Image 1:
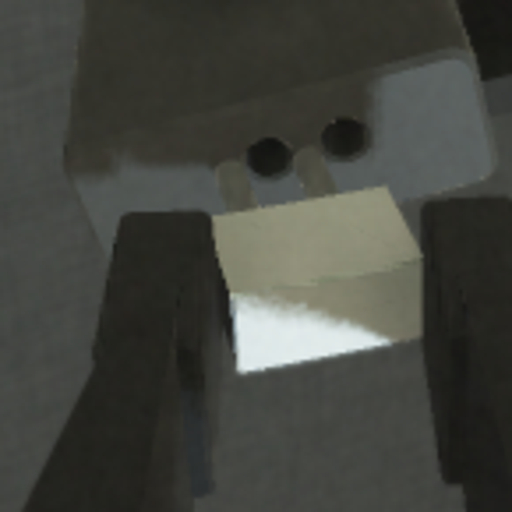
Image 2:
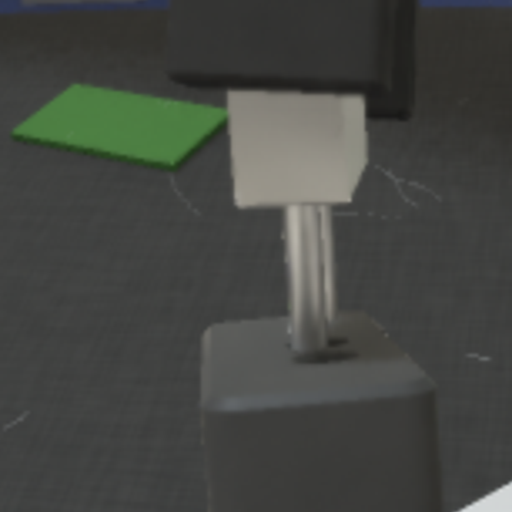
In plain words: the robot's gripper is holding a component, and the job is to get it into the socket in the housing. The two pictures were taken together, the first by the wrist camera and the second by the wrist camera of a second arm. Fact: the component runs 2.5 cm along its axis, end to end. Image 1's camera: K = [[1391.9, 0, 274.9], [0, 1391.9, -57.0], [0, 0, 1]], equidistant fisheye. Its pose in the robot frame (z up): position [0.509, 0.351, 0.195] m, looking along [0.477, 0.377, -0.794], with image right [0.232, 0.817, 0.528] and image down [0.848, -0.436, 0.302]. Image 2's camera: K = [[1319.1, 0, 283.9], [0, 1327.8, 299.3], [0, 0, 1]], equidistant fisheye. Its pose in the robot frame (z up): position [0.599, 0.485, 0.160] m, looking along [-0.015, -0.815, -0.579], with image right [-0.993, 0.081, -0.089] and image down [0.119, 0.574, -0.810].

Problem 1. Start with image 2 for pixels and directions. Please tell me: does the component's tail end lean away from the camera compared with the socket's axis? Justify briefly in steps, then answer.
If it were straight, the component would be seen about 82° from end-on
It's seen about 72° from end-on
Its tail end leans 82 - 72 = 10° towards the camera, so its tip points away from the camera
Answer: no
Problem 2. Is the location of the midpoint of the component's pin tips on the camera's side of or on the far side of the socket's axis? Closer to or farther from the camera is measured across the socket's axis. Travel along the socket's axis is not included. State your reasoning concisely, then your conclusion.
Image 2: tip at [315, 331], socket at [321, 350]
Image 1: tip at [268, 166], socket at [306, 150]
Let g be the gap along the axis, d the offset away from image 2's camera, and s the offset to the right in image 2
s ≈ -0.3 mm
In image 2 it looks 1.7 mm out along the axis: 0.99 g + 0.15 d = 1.7
In image 1 it looks -4.0 mm across the axis (right is positive): -1.0 d - 0.07 s = -4.0
Solving: g = 1.1 mm, d = 4.0 mm
Answer: far side
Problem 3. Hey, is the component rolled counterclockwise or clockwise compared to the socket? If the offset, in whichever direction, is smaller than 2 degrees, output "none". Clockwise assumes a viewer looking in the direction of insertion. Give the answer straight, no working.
clockwise
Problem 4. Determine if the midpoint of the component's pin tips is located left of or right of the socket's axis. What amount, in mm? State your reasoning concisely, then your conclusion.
Tip at [315, 331], socket at [321, 350]
Gap along the axis ≈ 1.1 mm
Pushed straight in, it lands at [316, 343]
Its miss has a component of 4.0 px left
Scale that way ≈ 11.67 px/mm
Offset = 4.0 / 11.67 = 0.3 mm
Answer: left, 0.3 mm
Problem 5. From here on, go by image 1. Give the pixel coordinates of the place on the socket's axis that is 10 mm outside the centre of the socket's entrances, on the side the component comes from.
[314, 209]
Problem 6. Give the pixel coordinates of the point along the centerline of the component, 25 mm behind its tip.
[330, 318]
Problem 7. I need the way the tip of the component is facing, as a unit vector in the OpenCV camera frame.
[-0.22, -0.39, 0.89]
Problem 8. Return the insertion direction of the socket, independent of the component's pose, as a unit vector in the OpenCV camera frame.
[-0.06, -0.44, 0.89]
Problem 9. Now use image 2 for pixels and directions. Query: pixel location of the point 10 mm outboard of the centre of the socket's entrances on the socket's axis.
[312, 230]
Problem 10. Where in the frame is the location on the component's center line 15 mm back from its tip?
[304, 160]
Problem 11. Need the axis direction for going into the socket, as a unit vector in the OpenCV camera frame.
[0.08, 0.99, 0.11]
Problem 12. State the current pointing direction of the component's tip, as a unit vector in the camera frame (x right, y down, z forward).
[0.07, 0.96, 0.28]
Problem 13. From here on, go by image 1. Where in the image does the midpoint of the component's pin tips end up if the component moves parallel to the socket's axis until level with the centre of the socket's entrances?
[268, 160]
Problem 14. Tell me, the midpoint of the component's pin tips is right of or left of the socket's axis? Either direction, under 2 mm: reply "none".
left
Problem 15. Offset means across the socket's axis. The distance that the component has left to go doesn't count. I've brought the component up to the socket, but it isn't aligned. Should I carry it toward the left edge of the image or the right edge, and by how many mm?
The right edge, 4.0 mm
